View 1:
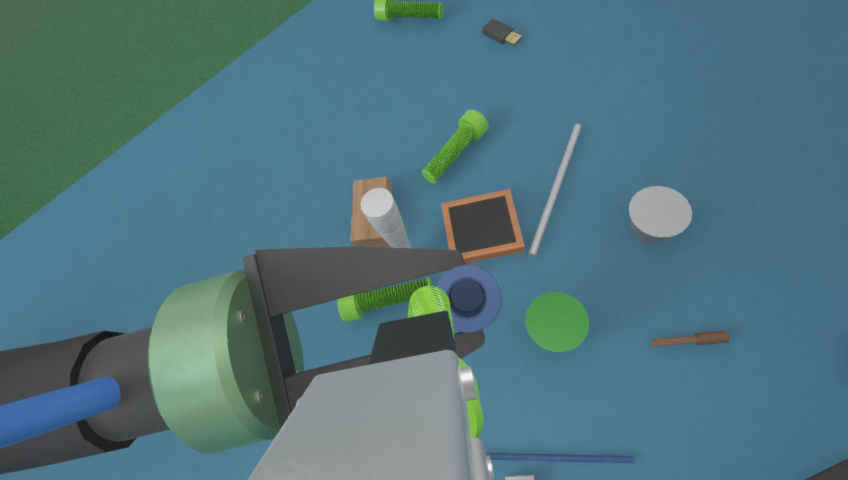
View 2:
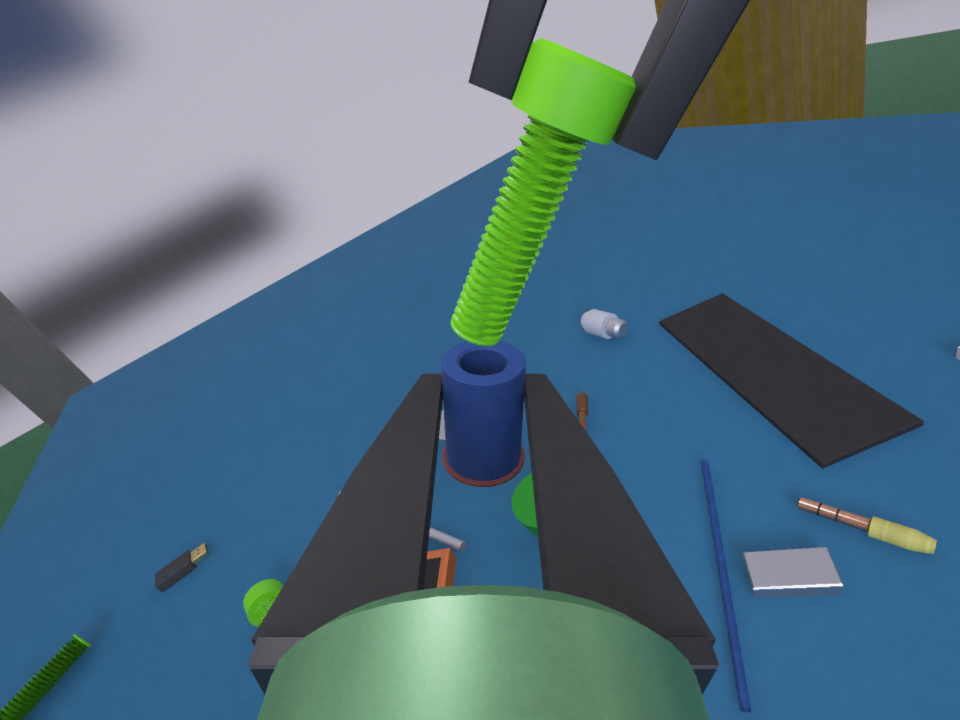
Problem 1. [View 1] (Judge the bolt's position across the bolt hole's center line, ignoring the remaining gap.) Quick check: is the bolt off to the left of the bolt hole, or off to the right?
It's off to the left.
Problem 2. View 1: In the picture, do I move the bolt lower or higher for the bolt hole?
Move it higher in the picture.
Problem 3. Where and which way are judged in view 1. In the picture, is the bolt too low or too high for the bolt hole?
It's too low in the picture.
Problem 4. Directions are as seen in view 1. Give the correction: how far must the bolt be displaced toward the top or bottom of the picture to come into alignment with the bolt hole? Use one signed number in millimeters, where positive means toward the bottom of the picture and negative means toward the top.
-1.4 mm
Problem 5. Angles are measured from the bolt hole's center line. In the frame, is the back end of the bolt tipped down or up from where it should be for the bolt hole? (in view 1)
down
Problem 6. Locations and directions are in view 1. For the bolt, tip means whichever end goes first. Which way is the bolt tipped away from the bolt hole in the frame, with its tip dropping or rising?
rising
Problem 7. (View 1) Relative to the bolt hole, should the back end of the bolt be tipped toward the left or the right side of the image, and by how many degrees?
Toward the left side, 4.3 degrees
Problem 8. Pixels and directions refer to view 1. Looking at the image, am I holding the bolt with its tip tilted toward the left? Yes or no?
Yes
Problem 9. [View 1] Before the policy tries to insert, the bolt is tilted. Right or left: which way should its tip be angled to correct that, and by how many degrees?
Right, 4.3 degrees
